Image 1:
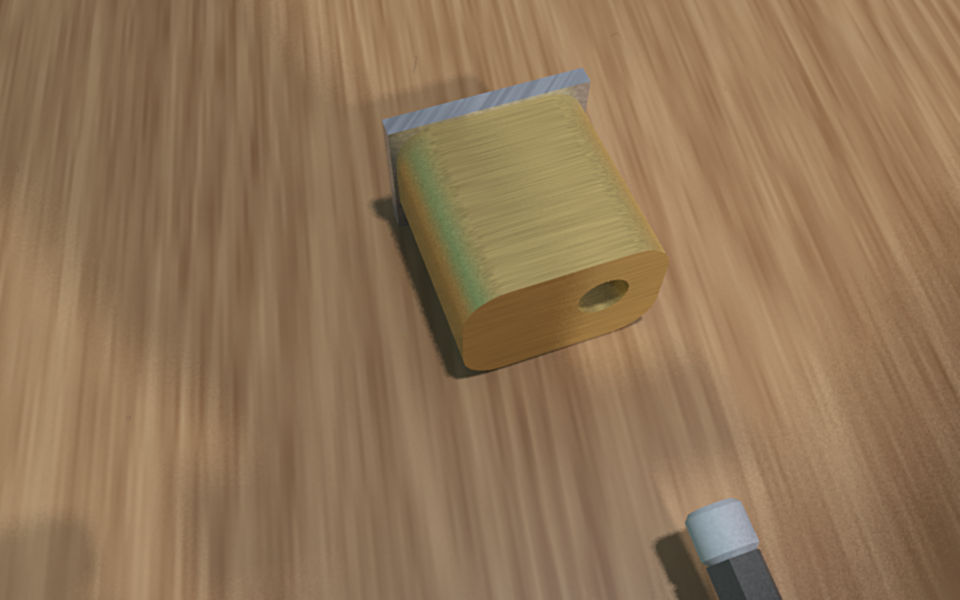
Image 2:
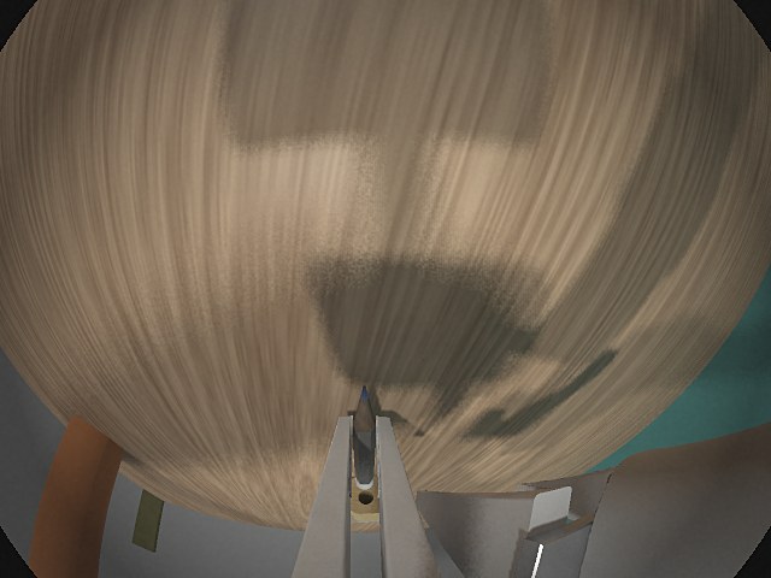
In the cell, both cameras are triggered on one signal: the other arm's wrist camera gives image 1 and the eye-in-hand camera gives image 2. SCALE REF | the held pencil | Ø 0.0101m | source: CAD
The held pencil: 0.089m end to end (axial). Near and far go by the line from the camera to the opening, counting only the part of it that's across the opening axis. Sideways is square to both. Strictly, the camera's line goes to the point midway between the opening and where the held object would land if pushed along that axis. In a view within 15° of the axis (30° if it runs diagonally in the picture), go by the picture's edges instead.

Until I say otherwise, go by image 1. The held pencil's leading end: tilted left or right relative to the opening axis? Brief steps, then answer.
Leading end at (710, 506)
10 mm back along its center line: (735, 565)
If it were straight, that would be at (739, 563)
The difference has a component of 3.8 px left
At about 6.15 px/mm, that's 3.8 / 6.15 = 0.6 mm
Its tail end leans asin(0.6 / 10) = 3° that way, so its leading end points right
So: Right

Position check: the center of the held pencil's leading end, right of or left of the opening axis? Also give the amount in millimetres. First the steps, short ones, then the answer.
Leading end at (710, 506), opening at (603, 296)
Gap along the axis ≈ 44.2 mm
Pushed straight in, it lands at (602, 296)
Its miss has a component of 0.7 px left
Scale that way ≈ 5.19 px/mm
Offset = 0.7 / 5.19 = 0.1 mm
So: Left, 0.1 mm

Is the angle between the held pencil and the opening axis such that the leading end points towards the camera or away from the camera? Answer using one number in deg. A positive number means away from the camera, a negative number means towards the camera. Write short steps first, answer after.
Leading end at (710, 506)
10 mm back along its center line: (735, 565)
If it were straight, that would be at (739, 563)
The difference has a component of 0.7 px away from the camera
At about 0.78 px/mm, that's 0.7 / 0.78 = 0.9 mm
Its tail end leans asin(0.9 / 10) = 5° that way, so its leading end points towards the camera
So: -5

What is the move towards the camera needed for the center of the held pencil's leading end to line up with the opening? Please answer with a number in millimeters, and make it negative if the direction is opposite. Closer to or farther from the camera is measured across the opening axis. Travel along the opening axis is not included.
0.0

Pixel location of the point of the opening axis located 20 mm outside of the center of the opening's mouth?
(648, 384)

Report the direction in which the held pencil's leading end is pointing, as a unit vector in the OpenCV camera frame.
[-0.32, -0.86, 0.39]

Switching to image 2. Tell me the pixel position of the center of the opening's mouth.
(365, 497)

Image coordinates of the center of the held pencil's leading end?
(364, 482)

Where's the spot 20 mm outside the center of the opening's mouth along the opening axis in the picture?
(365, 491)

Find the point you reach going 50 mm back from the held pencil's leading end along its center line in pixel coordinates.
(364, 442)

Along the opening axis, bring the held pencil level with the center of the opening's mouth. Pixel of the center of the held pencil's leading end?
(365, 497)

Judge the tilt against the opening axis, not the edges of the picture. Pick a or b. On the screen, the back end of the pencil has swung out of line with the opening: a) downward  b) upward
b
